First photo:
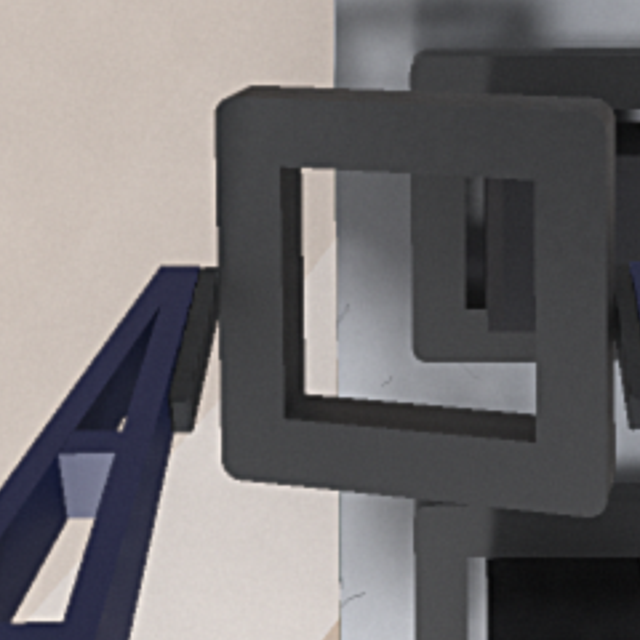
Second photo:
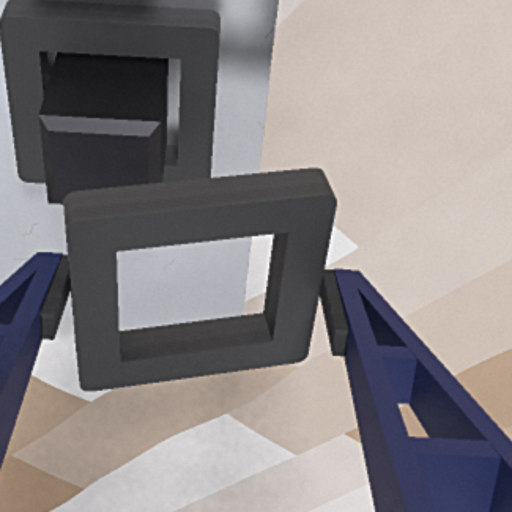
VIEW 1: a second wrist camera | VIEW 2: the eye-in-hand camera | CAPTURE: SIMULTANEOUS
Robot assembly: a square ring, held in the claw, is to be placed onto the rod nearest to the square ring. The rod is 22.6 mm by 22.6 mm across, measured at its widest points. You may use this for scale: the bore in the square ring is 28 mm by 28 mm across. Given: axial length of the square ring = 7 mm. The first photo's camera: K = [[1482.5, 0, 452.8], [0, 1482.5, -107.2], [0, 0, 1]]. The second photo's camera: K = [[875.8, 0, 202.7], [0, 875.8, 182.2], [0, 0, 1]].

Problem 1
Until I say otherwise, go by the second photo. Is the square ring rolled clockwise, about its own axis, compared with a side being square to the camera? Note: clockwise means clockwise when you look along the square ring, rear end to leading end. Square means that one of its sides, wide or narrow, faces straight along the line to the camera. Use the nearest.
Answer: Yes
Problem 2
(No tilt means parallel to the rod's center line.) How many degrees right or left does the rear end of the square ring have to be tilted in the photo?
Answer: 13° left.
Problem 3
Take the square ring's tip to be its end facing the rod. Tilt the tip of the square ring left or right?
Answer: Right
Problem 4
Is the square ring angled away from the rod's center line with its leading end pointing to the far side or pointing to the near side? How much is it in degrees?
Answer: 2° to the far side
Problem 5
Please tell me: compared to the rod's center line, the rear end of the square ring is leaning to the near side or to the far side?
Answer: Near side
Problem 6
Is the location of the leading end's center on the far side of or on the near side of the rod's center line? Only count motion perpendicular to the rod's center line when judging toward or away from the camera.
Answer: Far side
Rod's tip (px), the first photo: [576, 248]
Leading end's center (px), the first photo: [422, 281]
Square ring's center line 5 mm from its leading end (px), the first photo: [411, 296]
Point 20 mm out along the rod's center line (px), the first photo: [591, 299]
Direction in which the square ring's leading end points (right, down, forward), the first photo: [0.23, -0.06, 0.97]
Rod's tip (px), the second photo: [100, 171]
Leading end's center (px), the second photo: [193, 270]
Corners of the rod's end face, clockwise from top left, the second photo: [48, 130], [148, 136], [148, 209], [55, 203]
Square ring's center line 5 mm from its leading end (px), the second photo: [198, 291]
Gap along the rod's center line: 22 mm
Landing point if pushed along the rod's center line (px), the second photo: [198, 187]
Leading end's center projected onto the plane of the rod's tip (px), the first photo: [426, 228]
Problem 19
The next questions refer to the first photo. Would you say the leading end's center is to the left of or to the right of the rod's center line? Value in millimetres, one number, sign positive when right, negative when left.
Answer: -19
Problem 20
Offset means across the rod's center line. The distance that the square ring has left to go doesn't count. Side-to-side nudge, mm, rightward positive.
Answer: 19 mm
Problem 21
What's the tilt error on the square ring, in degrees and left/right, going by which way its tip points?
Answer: 13° right
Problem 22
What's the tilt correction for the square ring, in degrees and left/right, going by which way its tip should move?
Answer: 13° left
